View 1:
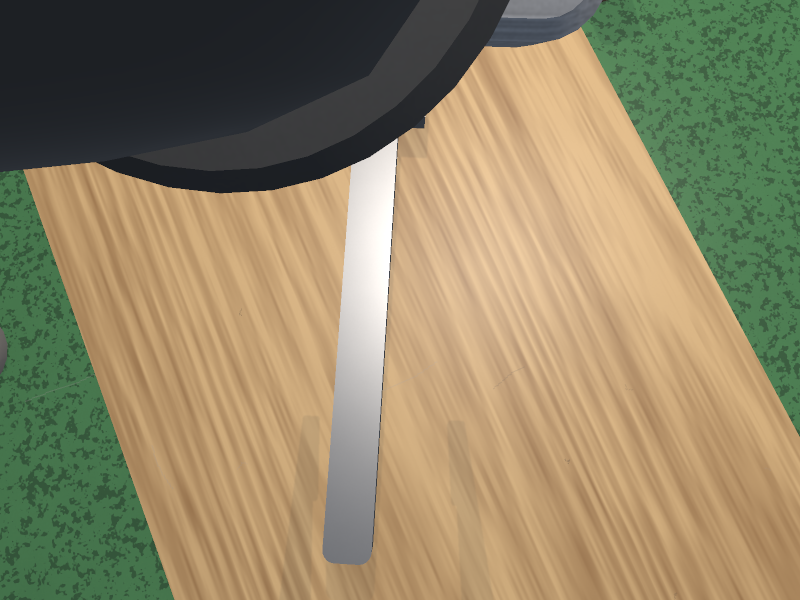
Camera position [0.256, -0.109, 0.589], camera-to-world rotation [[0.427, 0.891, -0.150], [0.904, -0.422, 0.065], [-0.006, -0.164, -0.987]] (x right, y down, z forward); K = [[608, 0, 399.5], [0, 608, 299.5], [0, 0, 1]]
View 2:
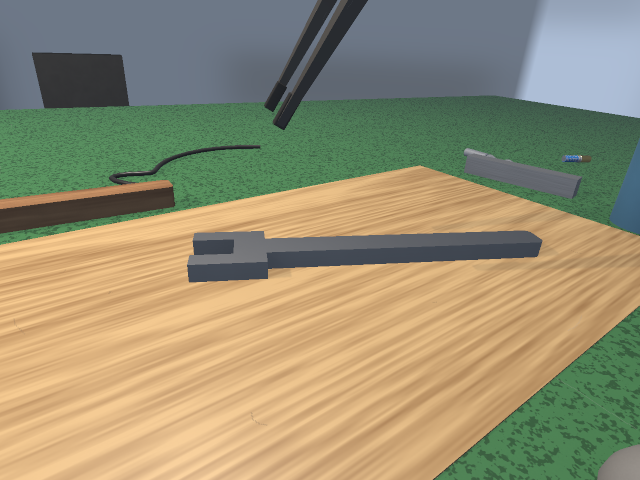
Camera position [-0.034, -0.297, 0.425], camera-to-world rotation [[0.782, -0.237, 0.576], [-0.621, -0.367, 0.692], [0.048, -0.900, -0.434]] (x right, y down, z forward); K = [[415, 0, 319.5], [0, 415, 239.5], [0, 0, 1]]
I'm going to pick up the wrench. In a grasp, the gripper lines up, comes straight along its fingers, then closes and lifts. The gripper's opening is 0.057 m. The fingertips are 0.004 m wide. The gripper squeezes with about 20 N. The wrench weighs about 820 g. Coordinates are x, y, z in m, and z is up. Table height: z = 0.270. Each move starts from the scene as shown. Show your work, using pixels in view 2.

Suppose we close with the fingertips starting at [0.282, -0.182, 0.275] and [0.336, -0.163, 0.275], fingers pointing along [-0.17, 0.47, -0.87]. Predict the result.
Open fingertips: [534, 262] and [541, 237]
Their height above the table: 0.005 m
Way in: clear.
The fingers overlap it by 0.006 m from their tips.
They meet a corner or a slope.
That's too steep for friction to hold.
Answer: It slips out as the fingers close.

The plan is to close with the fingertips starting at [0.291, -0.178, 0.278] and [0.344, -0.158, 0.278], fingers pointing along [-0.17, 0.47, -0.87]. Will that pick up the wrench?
Open fingertips: [535, 254] and [542, 230]
Their height above the table: 0.008 m
Way in: clear.
The fingers overlap it by 0.006 m from their tips.
They only catch its edge, so the first finger pushes it aside.
Answer: No.

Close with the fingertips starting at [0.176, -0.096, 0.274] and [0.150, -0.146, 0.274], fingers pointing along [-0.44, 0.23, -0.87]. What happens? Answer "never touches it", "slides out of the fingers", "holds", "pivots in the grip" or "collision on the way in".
Open fingertips: [360, 255] and [384, 295]
Their height above the table: 0.004 m
Way in: a finger hits the wrench at [372, 243].
Answer: collision on the way in

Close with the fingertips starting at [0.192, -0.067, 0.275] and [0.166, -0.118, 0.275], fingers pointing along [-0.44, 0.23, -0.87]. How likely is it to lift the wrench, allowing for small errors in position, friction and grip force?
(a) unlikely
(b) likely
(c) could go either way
Open fingertips: [350, 235] and [370, 269]
Their height above the table: 0.005 m
Way in: clear.
The fingers overlap it by 0.011 m from their tips.
Width at the pads: 0.023 m
Once gripped, the pads press on it head-on.
Weight: about 820 g
Center of mass: [359, 249]
The pads can hold that.
Answer: b

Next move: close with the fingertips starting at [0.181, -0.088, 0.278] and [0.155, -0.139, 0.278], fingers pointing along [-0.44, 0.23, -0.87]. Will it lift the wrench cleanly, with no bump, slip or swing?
Open fingertips: [358, 245] and [381, 282]
Their height above the table: 0.008 m
Way in: a finger hits the wrench at [366, 238].
Answer: No

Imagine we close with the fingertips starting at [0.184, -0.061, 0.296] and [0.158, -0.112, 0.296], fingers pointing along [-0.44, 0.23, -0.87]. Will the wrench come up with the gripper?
Open fingertips: [340, 212] and [359, 243]
Their height above the table: 0.026 m
Way in: clear.
Between the pads: nothing. They close 0.013 m short of it.
Answer: No.

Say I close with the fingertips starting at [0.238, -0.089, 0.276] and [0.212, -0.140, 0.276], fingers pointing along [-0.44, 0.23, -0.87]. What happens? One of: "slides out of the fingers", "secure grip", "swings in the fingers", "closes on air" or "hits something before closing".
Open fingertips: [406, 232] and [434, 263]
Their height above the table: 0.006 m
Way in: clear.
The fingers overlap it by 0.010 m from their tips.
Width at the pads: 0.023 m
Once gripped, the pads press on it head-on.
Weight: about 820 g
Center of mass: [359, 249]
That's more twist than the pads can resist.
Answer: swings in the fingers

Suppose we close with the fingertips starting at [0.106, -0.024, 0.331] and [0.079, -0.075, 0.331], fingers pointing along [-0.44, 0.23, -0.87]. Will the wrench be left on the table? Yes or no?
Open fingertips: [232, 175] and [233, 202]
Their height above the table: 0.061 m
Way in: clear.
Between the pads: nothing. They close 0.053 m short of it.
Answer: Yes
